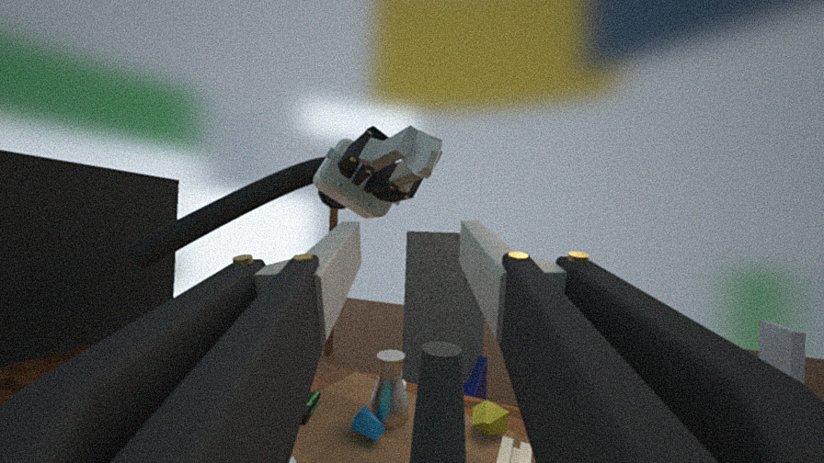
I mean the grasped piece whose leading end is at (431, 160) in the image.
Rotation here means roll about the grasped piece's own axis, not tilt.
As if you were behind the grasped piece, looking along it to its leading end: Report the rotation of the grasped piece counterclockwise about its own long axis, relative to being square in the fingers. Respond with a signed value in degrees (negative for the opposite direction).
-18

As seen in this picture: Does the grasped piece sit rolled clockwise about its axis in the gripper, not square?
no

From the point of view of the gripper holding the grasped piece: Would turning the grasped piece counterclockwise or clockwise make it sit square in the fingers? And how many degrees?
counterclockwise, 18°
